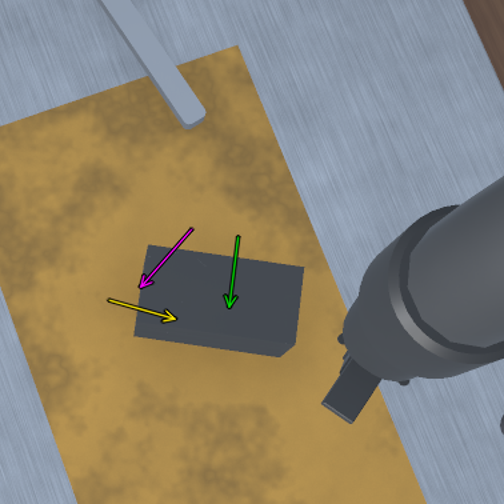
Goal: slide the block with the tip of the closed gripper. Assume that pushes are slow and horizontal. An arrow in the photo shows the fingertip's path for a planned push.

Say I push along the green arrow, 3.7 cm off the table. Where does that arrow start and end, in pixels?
From [238, 236] to [229, 306]

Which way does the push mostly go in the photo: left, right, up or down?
down

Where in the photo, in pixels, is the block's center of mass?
[215, 302]

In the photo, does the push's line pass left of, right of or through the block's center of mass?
Right of it

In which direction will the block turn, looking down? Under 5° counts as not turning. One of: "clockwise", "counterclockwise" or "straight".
clockwise
